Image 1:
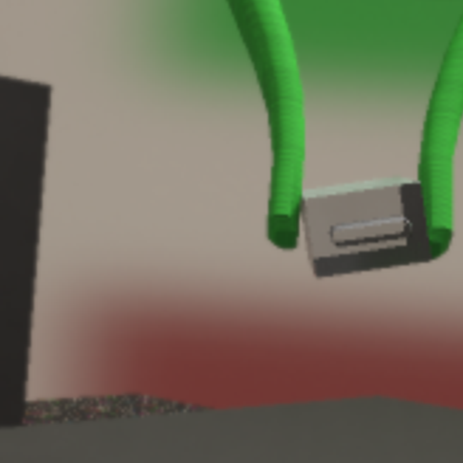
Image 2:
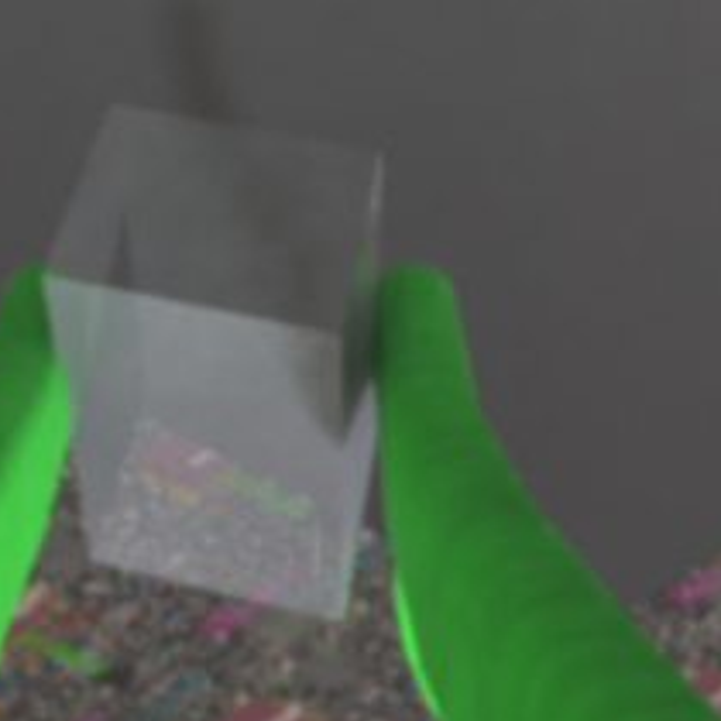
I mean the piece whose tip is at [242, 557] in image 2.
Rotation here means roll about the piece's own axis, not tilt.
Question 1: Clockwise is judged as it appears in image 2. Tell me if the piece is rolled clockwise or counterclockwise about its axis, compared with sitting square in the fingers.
Clockwise
